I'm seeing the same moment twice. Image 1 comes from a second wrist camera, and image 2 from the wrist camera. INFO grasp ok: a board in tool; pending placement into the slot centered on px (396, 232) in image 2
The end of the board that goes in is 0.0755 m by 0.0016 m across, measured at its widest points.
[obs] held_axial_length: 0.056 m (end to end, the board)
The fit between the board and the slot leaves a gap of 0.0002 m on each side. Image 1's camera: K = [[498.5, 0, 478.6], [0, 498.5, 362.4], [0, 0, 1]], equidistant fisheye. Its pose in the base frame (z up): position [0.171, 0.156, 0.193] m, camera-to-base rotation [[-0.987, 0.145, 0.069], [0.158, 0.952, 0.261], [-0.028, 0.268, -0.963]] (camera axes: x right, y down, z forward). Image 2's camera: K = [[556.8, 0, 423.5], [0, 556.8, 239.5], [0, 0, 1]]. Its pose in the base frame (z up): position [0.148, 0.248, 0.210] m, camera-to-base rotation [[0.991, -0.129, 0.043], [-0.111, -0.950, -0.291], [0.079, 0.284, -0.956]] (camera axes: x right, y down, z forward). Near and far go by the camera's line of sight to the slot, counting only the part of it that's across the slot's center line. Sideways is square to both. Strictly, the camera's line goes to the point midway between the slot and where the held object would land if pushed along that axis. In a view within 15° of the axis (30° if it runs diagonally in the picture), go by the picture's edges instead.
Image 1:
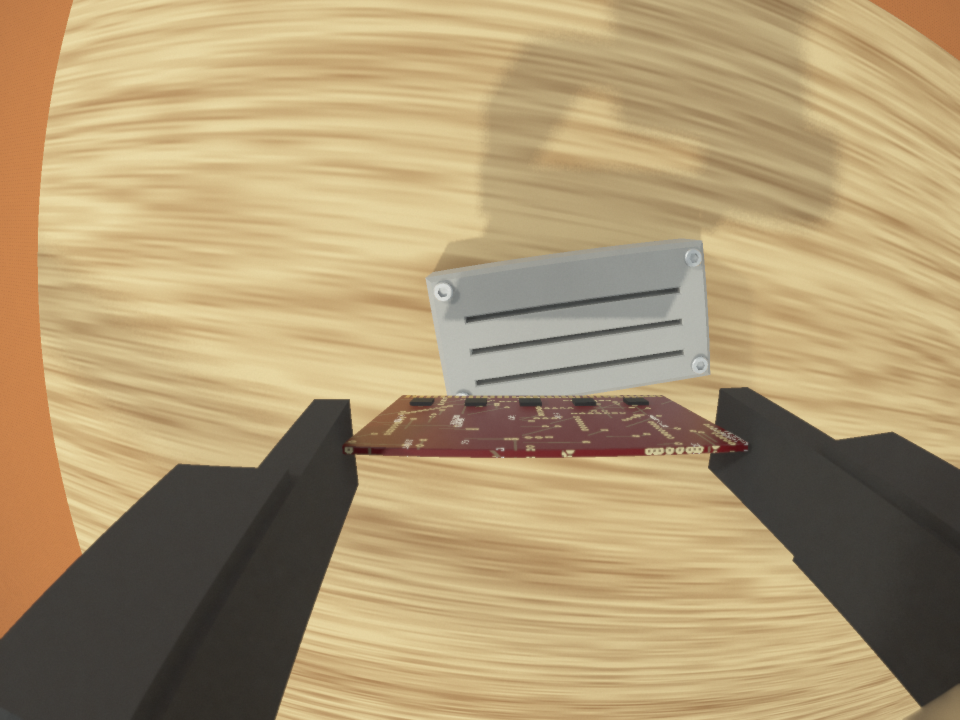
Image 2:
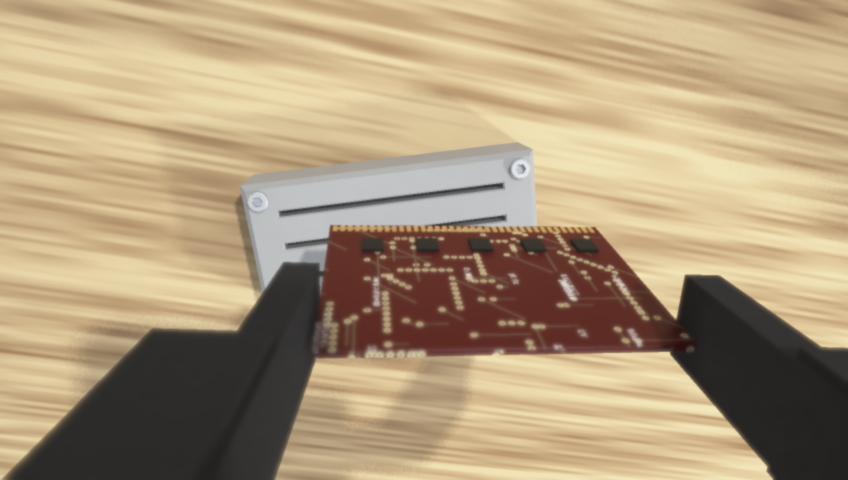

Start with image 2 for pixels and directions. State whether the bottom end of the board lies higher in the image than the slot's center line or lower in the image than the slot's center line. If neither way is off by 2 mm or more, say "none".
higher
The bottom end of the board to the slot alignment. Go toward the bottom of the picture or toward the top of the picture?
down
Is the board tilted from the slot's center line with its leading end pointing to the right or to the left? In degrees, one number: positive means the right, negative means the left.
-1
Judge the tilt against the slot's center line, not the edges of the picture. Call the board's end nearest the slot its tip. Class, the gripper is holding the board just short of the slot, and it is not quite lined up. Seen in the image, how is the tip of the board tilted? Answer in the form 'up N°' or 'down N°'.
up 10°
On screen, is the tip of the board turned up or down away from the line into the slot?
up
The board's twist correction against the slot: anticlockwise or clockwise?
The twist correction is anticlockwise.
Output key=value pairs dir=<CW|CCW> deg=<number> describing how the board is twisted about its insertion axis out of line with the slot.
dir=CW deg=8
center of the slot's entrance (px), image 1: (579, 336)
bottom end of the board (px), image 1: (533, 398)
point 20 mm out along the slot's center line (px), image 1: (590, 350)
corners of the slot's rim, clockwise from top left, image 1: (474, 349), (679, 319), (679, 324), (475, 354)
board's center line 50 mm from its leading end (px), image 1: (549, 444)
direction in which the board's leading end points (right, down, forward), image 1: [0.05, -0.10, 0.99]
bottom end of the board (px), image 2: (465, 228)
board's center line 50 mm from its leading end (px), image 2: (505, 333)
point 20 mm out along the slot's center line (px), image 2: (398, 250)
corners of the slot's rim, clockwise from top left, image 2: (288, 243), (501, 216), (502, 221), (289, 249)
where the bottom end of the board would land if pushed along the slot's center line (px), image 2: (451, 202)
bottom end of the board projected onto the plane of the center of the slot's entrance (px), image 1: (526, 366)
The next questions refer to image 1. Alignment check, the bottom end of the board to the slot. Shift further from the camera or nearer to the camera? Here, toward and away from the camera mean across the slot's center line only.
nearer
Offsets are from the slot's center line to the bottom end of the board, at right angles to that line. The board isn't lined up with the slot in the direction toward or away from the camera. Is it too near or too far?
Too far
